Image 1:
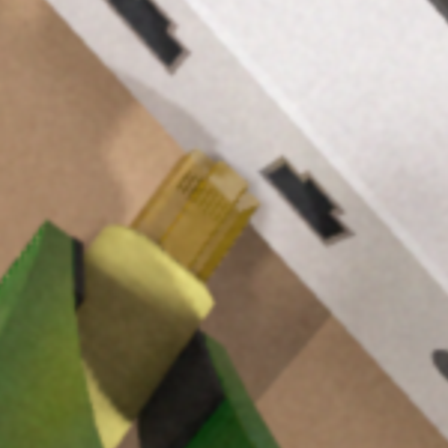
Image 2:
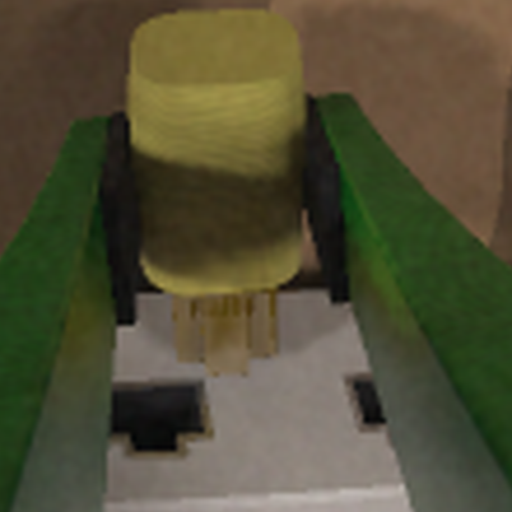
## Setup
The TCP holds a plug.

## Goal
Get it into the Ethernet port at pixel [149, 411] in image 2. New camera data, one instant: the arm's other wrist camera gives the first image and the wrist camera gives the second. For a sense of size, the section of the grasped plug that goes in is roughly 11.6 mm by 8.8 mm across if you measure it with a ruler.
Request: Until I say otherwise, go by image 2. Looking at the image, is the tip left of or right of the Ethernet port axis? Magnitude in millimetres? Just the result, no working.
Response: Right, 6.9 mm

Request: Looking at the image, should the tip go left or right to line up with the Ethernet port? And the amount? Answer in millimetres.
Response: Left, 6.9 mm

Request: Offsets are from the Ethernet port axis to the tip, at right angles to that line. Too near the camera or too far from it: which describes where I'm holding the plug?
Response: Too far from it.

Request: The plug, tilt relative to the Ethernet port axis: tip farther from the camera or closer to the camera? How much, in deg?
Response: Farther, 3 degrees
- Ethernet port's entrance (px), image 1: [305, 202]
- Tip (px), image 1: [220, 178]
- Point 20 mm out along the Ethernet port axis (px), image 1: [203, 305]
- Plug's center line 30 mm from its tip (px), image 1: [93, 355]
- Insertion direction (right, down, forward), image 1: [0.67, -0.66, 0.33]
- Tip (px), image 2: [224, 339]
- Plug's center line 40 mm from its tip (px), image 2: [215, 76]
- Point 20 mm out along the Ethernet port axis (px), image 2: [169, 295]
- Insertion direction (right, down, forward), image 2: [-0.20, 0.77, 0.60]
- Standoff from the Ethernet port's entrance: 3.3 mm
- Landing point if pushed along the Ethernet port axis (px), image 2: [220, 357]
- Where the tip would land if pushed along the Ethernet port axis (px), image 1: [236, 163]

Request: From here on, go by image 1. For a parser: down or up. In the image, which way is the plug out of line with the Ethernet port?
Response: up

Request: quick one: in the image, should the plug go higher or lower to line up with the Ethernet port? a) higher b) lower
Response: b
